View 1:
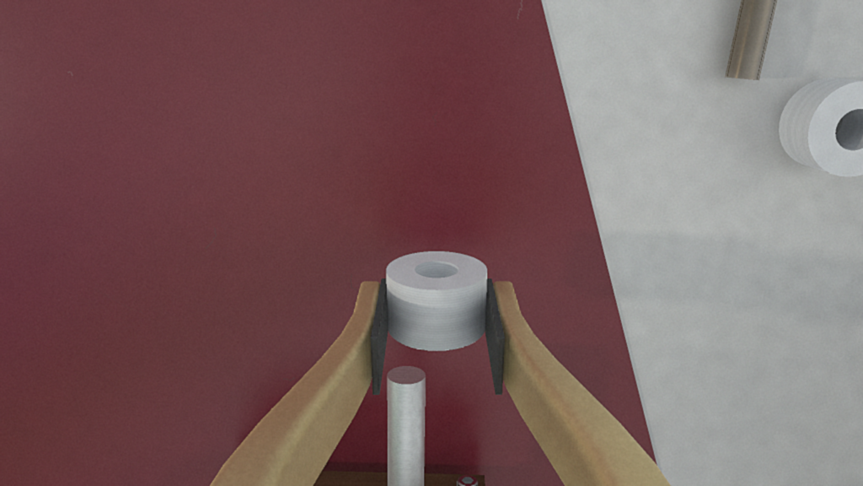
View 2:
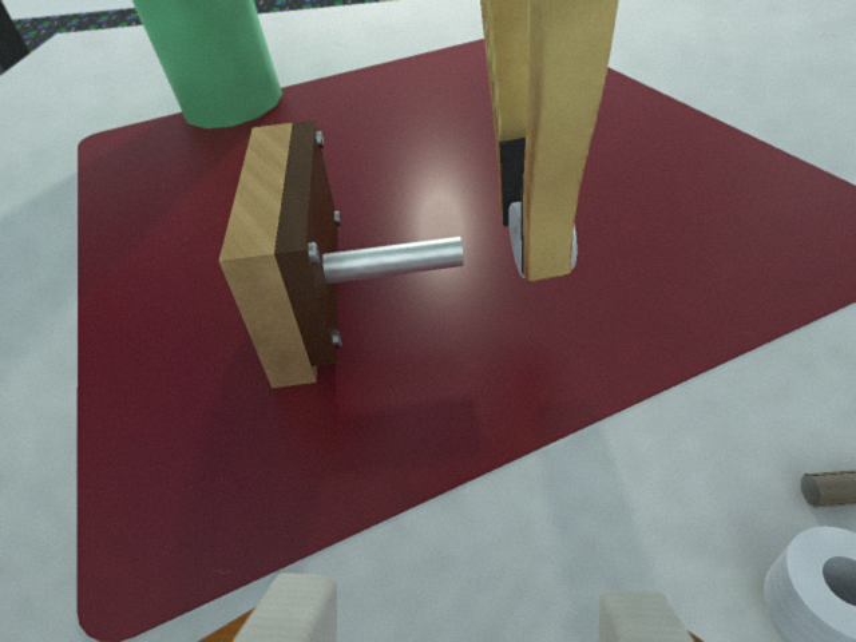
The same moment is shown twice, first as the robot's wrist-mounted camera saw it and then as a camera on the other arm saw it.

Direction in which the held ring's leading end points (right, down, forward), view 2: [-0.98, 0.18, 0.00]
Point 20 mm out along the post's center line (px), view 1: (406, 304)
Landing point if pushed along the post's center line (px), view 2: (464, 248)
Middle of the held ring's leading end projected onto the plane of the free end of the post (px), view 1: (435, 388)
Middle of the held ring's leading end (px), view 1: (436, 327)
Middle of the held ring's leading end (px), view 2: (517, 241)
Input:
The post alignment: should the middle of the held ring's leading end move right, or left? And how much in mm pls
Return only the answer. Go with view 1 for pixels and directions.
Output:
Left, 8 mm
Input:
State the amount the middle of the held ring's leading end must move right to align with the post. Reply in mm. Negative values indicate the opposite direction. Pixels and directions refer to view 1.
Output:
-8
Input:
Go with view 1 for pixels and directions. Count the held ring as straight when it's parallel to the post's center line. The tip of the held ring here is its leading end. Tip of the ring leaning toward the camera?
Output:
No
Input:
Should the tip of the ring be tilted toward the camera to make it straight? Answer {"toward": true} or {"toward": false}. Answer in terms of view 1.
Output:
{"toward": true}
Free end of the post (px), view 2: (461, 251)
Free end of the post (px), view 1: (406, 375)
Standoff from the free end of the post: 17 mm
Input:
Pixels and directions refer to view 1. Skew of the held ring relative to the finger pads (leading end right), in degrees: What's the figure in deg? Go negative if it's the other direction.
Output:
0
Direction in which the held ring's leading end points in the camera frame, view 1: [0.00, 0.94, 0.34]
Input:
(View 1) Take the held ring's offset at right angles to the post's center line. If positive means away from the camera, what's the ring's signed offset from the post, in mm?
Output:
-7 mm
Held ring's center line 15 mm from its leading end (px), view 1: (436, 270)
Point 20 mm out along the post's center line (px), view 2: (520, 243)
